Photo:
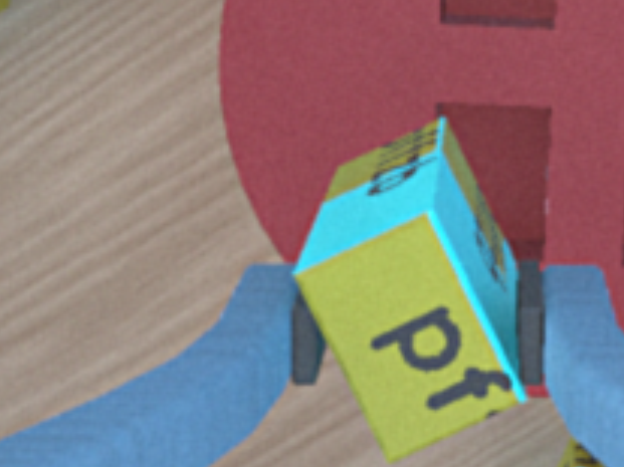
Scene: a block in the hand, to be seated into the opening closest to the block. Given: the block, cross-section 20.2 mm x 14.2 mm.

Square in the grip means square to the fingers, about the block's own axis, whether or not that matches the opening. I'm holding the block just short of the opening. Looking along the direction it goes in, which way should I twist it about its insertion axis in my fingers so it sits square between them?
Clockwise
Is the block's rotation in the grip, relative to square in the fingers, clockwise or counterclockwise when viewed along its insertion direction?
Counterclockwise
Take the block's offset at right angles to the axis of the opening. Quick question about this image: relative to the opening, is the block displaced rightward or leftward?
It's displaced leftward.
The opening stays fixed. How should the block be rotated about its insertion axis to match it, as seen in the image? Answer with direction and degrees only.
clockwise 28 degrees
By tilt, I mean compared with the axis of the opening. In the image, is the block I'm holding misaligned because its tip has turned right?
No
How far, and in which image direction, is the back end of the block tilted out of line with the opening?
3° to the right
